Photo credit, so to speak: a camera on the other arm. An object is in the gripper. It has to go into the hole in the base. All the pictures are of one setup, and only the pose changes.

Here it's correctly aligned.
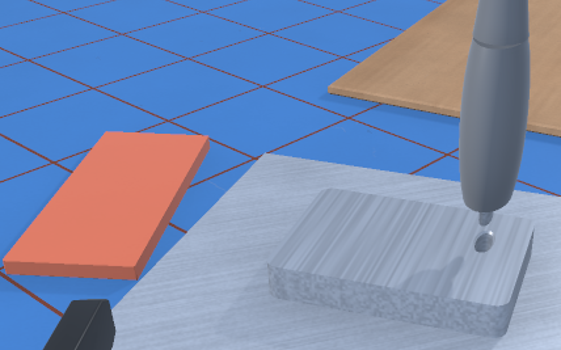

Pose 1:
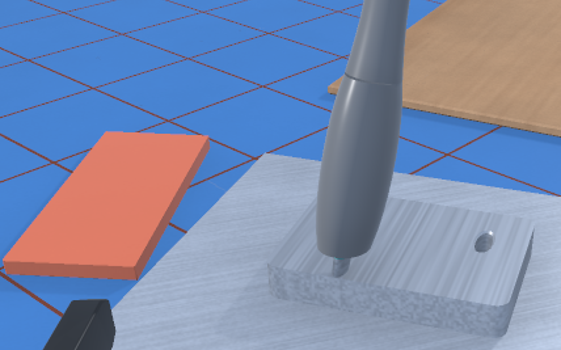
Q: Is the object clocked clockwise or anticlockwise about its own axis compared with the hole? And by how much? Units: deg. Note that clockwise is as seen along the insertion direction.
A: clockwise, 0.7°
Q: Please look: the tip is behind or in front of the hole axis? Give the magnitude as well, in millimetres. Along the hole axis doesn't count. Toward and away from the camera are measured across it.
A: in front, 14 mm
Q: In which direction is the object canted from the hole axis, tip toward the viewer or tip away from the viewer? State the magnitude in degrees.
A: toward, 11.4°
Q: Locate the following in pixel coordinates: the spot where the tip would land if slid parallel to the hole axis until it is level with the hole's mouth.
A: (340, 275)
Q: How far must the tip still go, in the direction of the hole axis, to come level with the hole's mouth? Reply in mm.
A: 1 mm

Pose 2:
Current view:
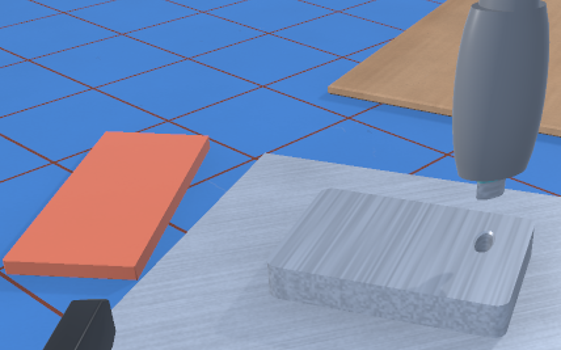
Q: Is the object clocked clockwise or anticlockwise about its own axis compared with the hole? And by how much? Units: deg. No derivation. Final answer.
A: clockwise, 36.5°
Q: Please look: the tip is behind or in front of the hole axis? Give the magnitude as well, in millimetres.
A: behind, 2 mm
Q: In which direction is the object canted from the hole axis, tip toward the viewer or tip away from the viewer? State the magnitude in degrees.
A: toward, 4.3°
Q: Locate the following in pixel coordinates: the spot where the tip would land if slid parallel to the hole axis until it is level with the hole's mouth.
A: (486, 237)
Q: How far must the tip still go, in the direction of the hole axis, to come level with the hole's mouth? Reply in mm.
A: 10 mm
